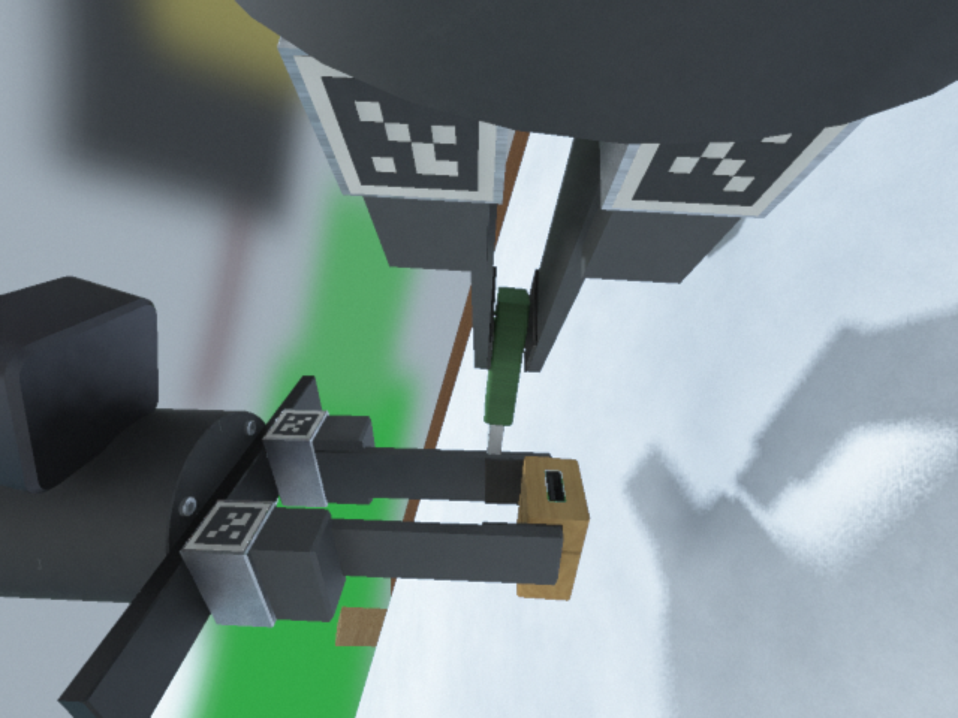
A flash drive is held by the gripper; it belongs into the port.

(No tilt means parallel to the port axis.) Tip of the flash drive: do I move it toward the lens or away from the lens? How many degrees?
Away from the lens, 6°
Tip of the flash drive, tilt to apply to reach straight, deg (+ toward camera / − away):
-6°
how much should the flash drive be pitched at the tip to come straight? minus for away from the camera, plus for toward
-6°
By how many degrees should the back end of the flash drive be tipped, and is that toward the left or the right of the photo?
2°, toward the left.
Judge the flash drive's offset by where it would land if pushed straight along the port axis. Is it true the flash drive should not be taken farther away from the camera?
Yes
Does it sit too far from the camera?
Yes.
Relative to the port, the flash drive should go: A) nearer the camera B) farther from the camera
A
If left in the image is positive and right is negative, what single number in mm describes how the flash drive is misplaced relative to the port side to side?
+20.5 mm
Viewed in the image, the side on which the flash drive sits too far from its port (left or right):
Left
